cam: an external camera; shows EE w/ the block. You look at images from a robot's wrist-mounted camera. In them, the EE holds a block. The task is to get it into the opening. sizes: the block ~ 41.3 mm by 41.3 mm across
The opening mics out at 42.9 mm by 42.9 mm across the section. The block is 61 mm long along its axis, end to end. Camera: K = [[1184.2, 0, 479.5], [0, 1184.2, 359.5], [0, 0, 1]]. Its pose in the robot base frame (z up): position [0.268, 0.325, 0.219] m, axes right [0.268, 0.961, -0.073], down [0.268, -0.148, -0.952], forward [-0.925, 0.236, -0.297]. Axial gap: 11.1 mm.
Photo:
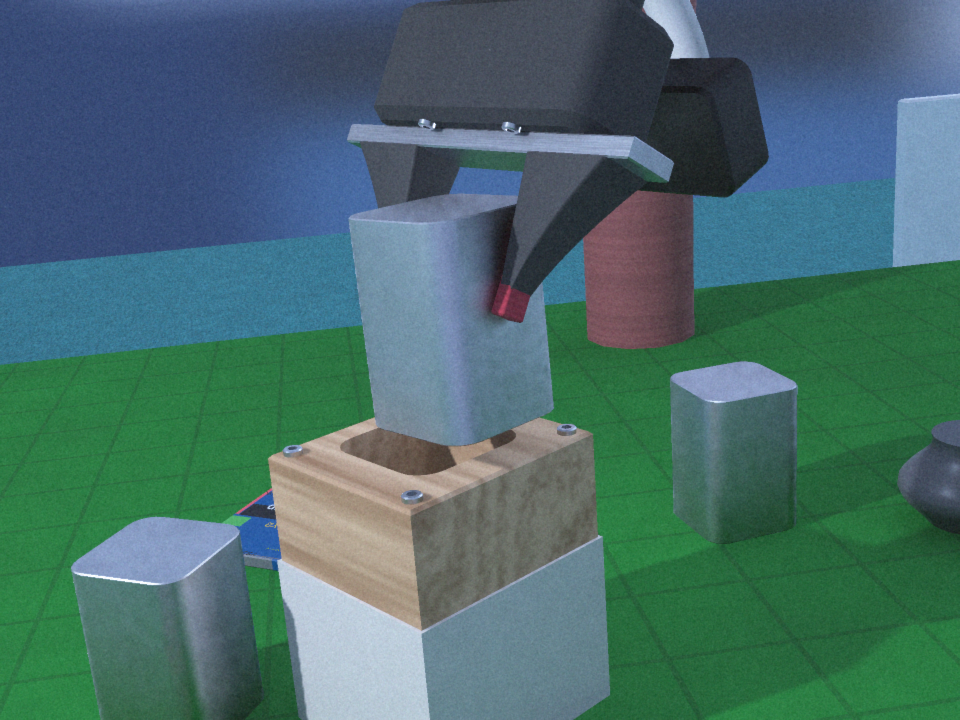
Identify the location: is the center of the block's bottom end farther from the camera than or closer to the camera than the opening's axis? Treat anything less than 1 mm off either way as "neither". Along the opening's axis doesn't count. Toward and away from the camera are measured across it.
Closer
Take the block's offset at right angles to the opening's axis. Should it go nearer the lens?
No
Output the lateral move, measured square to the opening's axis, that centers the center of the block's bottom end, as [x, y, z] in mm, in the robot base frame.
[-14.1, -8.7, 0.0]
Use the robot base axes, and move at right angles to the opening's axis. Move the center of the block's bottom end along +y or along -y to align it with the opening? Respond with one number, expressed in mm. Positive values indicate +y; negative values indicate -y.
-8.7
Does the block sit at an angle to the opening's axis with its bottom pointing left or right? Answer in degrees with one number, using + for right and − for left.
2
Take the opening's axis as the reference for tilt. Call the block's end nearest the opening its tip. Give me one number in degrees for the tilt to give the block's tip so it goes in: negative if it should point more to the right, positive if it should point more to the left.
+2°
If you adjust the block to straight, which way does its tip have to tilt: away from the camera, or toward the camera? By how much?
Away from the camera, 2 degrees
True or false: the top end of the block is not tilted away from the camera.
False
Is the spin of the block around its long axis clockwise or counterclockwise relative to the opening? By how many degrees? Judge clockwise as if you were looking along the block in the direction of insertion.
0 degrees
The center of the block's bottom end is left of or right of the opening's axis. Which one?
Right
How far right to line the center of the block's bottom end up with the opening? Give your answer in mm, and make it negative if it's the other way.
-11.5
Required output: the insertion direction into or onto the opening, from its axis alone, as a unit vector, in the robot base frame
[0.00, 0.00, -1.00]
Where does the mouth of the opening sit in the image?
(427, 440)
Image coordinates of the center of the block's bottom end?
(464, 416)
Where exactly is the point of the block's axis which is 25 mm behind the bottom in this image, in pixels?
(455, 332)
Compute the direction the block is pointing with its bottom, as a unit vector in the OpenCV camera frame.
[0.10, 0.96, 0.27]
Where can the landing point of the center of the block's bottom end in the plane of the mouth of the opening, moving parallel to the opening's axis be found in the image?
(467, 451)
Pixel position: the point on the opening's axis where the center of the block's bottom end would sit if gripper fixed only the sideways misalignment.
(424, 406)
